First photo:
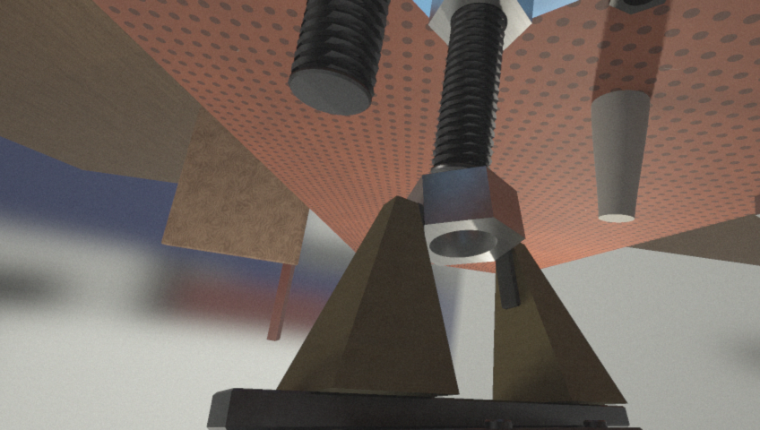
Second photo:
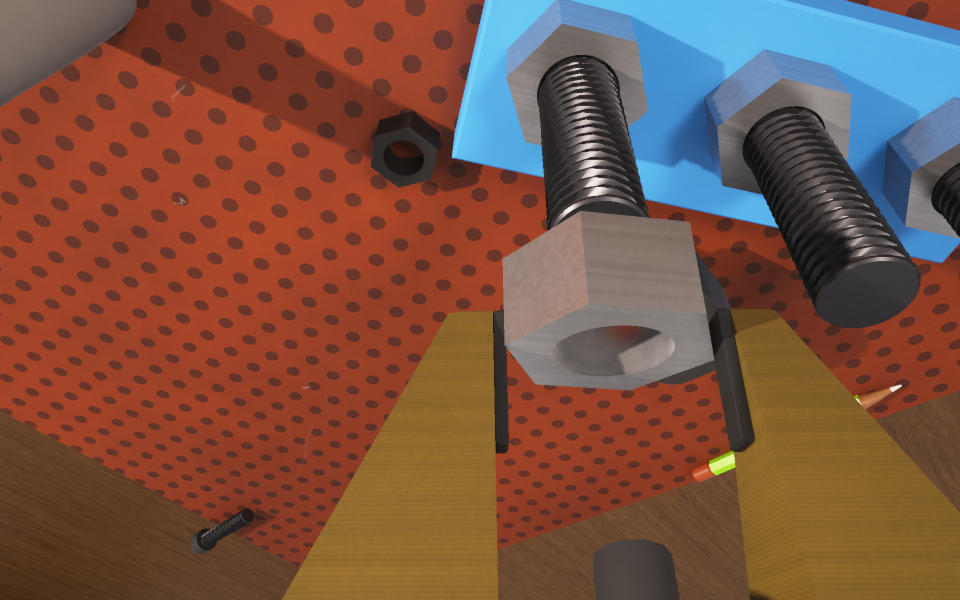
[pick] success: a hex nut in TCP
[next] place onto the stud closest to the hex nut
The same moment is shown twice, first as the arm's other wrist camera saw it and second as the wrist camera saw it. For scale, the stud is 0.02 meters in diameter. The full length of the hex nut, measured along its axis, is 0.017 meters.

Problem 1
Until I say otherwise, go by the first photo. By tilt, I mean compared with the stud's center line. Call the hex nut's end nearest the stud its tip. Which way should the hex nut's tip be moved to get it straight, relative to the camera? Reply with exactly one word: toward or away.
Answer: toward
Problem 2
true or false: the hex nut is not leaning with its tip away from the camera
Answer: false
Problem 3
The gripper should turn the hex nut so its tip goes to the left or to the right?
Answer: So the tip goes to the right.
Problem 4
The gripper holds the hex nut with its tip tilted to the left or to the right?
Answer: The tip is tilted to the left.
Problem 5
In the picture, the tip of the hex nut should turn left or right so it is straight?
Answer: right
